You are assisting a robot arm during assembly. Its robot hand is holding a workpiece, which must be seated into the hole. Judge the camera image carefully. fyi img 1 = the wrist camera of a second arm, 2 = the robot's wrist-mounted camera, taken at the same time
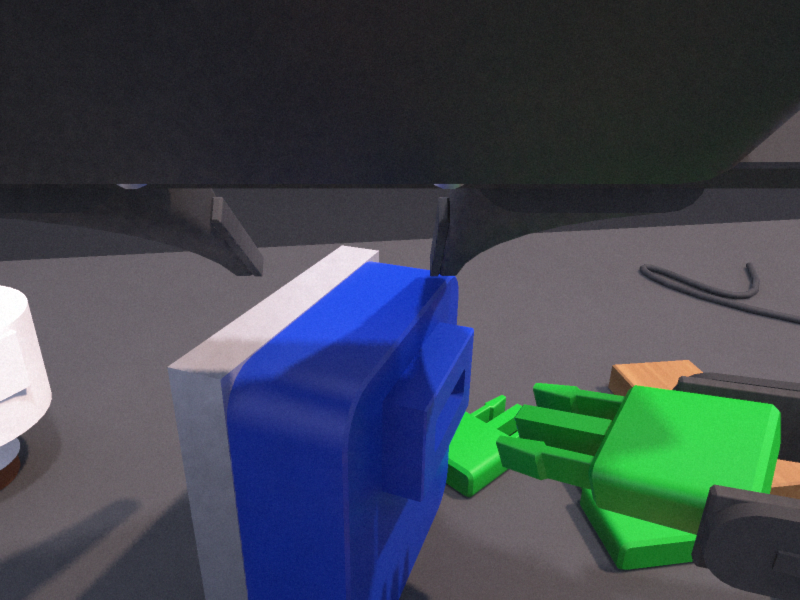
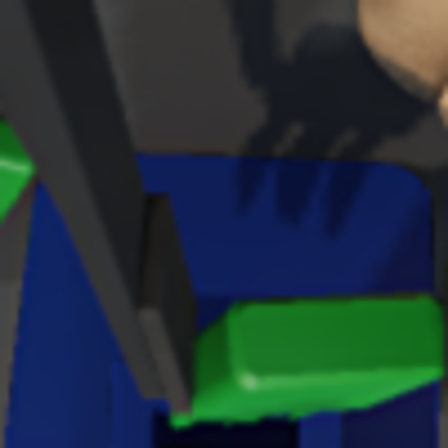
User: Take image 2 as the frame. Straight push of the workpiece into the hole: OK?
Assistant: No. Swing the workpiece's rear end 16° left and 14° away from the camera, pivoting on its leading end. Roll it 10° clockwise, as seen from its rear end. Move the workpiece 1.5 mm left and 1.2 mm away from the camera. Then guide it straight in.
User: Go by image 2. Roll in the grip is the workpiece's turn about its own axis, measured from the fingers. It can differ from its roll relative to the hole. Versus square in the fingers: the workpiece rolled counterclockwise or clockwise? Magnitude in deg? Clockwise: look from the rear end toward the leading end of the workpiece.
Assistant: Counterclockwise, 7°
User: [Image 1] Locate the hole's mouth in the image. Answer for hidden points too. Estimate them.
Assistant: (450, 408)
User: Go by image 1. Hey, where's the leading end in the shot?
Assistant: (520, 423)
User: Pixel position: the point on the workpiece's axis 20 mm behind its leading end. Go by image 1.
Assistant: (628, 445)
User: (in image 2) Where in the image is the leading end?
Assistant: (235, 398)
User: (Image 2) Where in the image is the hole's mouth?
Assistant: (225, 429)
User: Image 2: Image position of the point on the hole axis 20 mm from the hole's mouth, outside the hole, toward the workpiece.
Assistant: (223, 370)
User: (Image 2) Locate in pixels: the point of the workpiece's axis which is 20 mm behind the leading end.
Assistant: (283, 371)
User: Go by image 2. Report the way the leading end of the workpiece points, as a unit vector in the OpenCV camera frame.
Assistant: [-0.36, 0.11, 0.93]
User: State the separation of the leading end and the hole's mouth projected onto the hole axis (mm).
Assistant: 14.0 mm
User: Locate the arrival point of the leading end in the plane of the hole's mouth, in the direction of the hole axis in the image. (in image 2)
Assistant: (236, 437)
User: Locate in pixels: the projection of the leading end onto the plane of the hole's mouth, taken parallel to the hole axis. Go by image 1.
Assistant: (449, 407)
